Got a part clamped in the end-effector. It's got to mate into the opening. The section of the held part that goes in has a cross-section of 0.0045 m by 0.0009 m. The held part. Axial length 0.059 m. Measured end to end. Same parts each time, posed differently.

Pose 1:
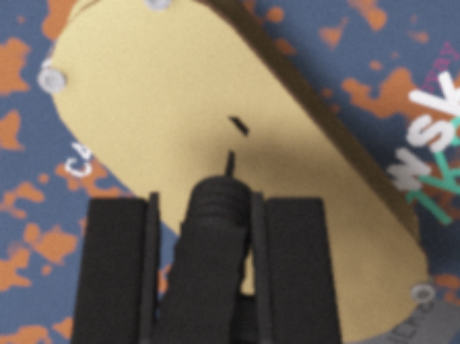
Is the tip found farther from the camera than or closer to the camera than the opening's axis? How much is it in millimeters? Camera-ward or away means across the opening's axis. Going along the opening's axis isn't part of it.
farther, 0.8 mm
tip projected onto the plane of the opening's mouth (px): (234, 128)
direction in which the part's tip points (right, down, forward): [0.15, -0.65, 0.75]

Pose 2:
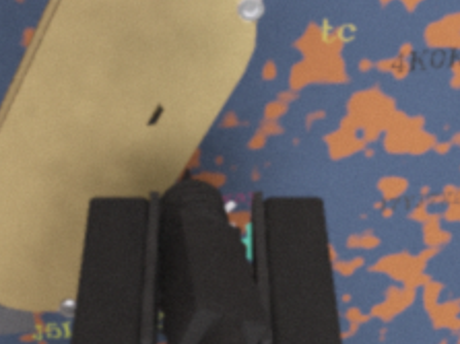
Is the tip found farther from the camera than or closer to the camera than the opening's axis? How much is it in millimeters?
closer, 0.5 mm
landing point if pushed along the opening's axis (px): (174, 111)
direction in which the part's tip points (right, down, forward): [-0.11, -0.48, 0.87]

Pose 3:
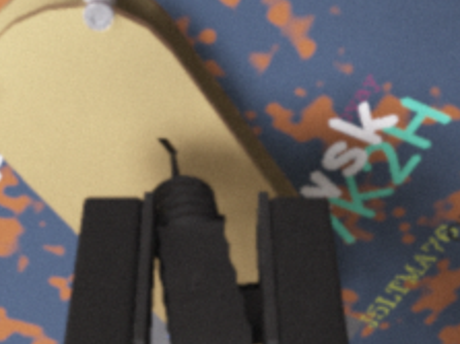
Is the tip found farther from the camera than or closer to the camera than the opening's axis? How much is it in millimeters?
closer, 1.2 mm
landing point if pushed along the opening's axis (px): (172, 140)
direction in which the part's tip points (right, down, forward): [-0.15, -0.63, 0.76]

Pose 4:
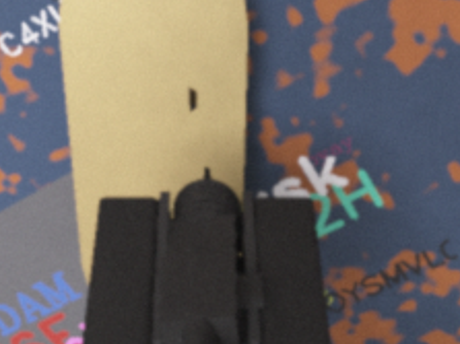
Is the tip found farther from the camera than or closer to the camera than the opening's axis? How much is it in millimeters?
farther, 0.7 mm
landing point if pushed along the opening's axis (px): (207, 103)
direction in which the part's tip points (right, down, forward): [0.02, -0.49, 0.87]

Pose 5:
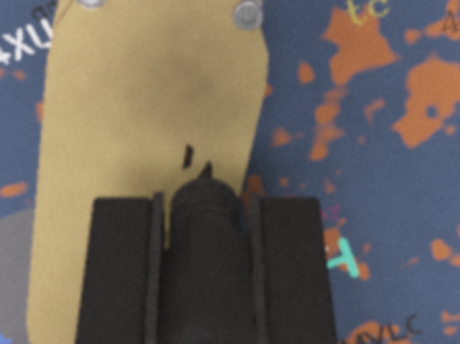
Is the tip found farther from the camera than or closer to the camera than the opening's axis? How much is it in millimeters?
farther, 0.3 mm
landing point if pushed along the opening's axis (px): (202, 156)
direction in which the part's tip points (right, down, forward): [0.00, -0.56, 0.83]

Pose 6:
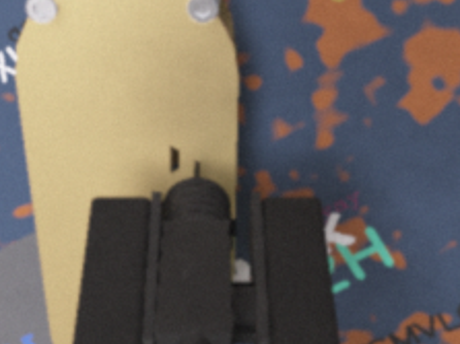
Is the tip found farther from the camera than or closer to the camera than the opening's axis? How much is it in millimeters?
farther, 0.8 mm
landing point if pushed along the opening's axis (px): (197, 164)
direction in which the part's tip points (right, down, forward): [0.00, -0.56, 0.83]

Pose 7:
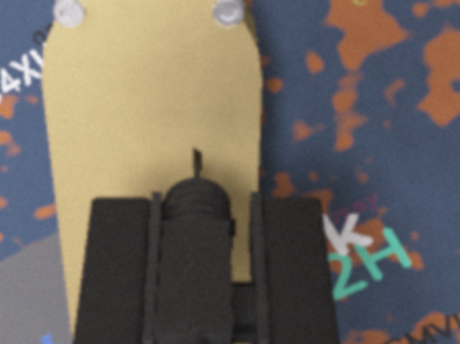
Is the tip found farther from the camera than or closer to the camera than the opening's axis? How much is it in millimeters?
0.0 mm
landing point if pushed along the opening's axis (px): (197, 161)
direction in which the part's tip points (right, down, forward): [0.00, -0.56, 0.83]

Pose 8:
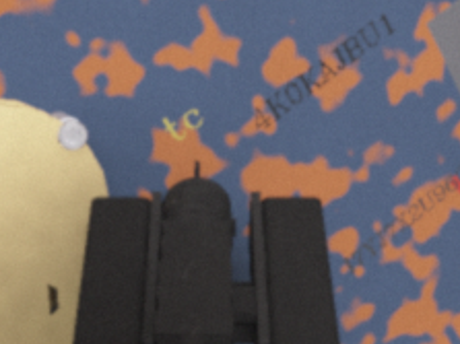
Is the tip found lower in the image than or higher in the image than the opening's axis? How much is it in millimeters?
higher, 20.0 mm
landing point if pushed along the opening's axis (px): (194, 168)
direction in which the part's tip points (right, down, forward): [0.00, -0.56, 0.83]
